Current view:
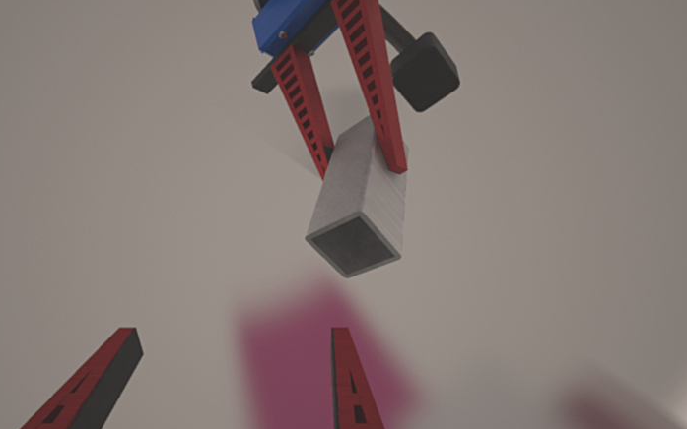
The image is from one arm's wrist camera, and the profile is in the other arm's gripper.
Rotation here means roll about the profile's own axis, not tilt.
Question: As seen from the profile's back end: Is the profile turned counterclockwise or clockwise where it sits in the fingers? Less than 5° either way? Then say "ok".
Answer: ok
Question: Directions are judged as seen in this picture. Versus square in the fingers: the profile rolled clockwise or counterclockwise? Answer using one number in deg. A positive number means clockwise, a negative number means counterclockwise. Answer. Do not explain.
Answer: 3.8
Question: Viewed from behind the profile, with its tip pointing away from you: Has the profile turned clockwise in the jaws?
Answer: No
